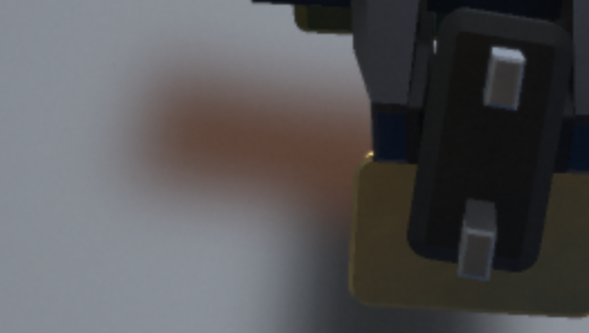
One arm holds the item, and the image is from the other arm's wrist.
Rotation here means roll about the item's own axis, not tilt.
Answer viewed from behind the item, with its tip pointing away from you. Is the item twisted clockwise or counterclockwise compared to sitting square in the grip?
Counterclockwise
